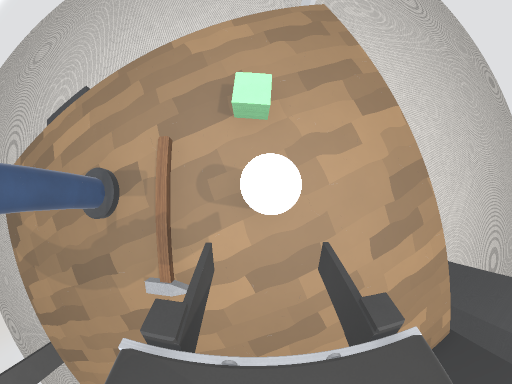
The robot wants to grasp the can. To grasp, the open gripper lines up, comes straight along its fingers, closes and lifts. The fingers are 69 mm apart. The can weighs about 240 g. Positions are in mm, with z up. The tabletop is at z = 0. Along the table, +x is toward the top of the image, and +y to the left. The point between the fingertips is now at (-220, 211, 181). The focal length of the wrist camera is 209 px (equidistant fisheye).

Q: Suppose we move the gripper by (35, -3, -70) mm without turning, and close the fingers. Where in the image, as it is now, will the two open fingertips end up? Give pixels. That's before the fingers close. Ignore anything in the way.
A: (229, 202) and (301, 203)

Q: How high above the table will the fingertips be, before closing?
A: 111 mm

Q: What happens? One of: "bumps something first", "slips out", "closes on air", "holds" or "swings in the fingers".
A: holds
